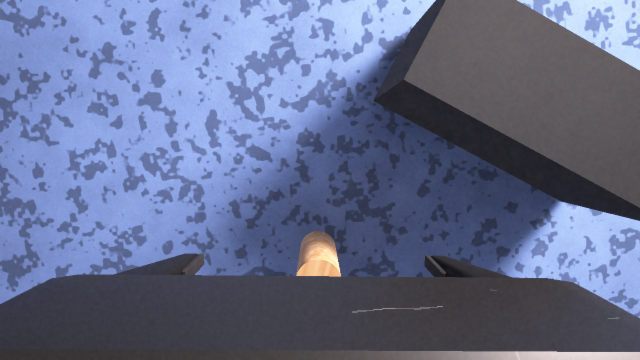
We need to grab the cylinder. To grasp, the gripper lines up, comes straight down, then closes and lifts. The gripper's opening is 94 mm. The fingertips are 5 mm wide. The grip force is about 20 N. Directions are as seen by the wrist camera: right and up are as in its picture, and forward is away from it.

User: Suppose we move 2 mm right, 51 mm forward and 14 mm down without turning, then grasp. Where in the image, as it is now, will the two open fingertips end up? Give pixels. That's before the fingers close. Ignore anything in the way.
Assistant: (237, 262) and (401, 264)

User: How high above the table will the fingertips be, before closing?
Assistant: 26 mm

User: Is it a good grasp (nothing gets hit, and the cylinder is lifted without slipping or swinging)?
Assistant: Yes

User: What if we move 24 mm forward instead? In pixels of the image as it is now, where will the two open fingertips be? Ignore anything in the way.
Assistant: (220, 247) and (409, 249)

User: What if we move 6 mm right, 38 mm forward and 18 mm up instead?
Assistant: (239, 208) and (414, 210)

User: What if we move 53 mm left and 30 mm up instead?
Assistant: (79, 188) and (300, 190)

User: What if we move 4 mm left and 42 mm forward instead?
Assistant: (222, 241) and (394, 242)

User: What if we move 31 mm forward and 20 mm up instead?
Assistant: (224, 207) and (406, 208)

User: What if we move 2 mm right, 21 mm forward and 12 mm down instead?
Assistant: (222, 274) and (415, 276)

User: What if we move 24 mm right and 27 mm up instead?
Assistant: (259, 195) and (479, 197)
